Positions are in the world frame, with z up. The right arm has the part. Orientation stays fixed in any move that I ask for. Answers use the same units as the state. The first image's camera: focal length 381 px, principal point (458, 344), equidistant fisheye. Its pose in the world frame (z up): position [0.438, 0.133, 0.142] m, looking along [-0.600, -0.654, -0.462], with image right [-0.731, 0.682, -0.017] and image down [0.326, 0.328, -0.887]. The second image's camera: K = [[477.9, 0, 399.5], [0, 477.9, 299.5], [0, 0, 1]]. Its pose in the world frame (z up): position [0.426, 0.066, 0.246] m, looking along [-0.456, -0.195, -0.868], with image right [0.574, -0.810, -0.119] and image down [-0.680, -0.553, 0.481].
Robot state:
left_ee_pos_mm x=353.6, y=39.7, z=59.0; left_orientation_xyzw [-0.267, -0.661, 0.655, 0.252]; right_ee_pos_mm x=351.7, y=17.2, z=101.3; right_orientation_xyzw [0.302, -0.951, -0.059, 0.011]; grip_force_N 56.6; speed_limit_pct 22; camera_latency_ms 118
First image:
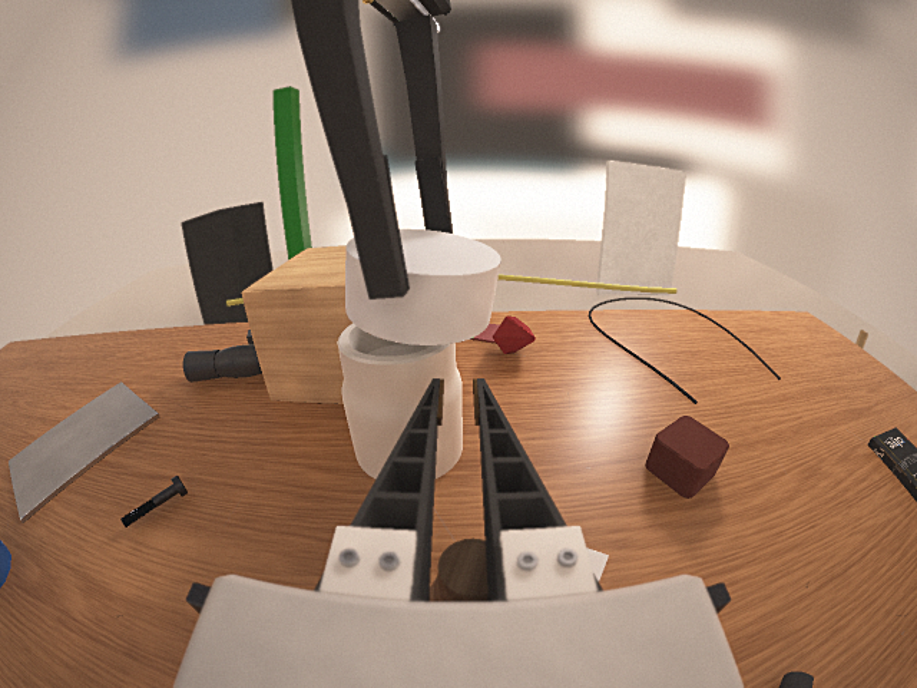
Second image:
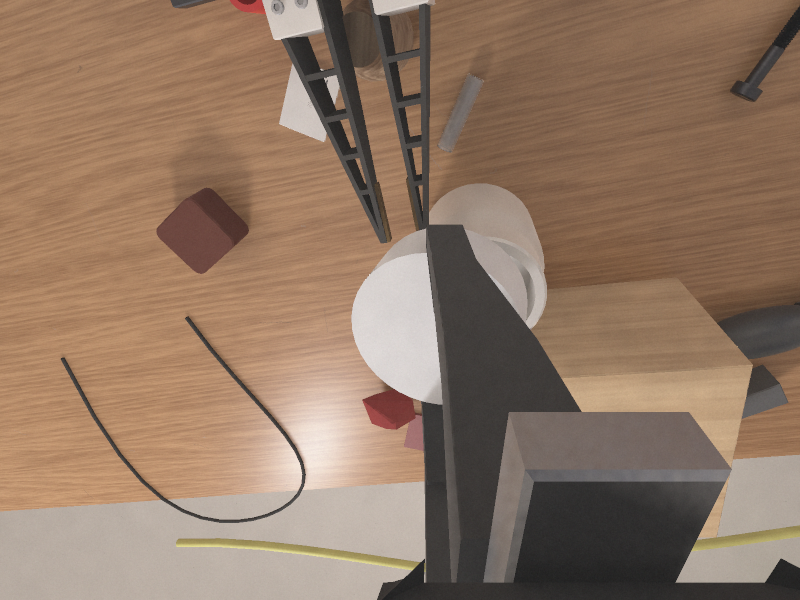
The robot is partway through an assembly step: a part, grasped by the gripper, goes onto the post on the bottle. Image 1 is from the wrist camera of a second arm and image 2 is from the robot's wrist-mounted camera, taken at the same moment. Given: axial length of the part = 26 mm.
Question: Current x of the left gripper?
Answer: 353.6 mm
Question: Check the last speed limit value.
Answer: 22%
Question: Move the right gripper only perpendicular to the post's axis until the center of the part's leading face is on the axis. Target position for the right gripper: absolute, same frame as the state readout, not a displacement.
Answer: x=354.5, y=2.5, z=101.3
